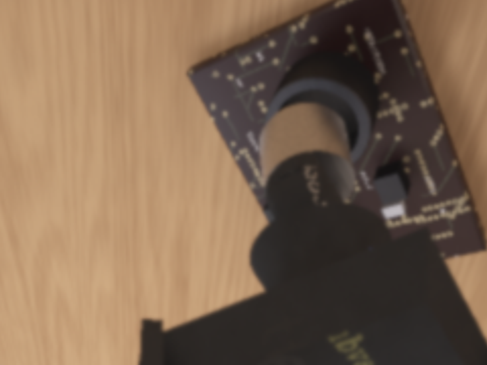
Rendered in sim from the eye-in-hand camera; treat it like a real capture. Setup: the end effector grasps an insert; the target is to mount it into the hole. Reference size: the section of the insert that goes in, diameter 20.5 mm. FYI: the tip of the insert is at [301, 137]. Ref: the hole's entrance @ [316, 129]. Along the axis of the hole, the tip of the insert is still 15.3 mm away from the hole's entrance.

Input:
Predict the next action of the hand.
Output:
Tilt the insert's tail end 21 degrees left and 3 degrees toward the camera, pivoting on its tip. Shift the insert 3 mm right and 6 mm away from the camera. Then push it straight in.
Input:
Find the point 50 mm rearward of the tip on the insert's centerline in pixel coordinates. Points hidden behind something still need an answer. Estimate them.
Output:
[326, 302]
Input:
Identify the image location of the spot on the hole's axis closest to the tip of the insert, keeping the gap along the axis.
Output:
[302, 162]
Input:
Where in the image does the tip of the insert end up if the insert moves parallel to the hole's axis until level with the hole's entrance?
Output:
[315, 105]
